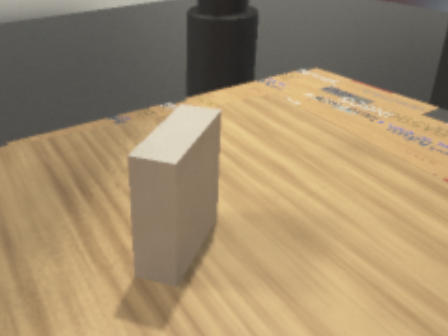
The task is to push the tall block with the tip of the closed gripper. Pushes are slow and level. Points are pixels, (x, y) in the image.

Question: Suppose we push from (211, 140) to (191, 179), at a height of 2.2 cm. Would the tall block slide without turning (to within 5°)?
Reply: Yes
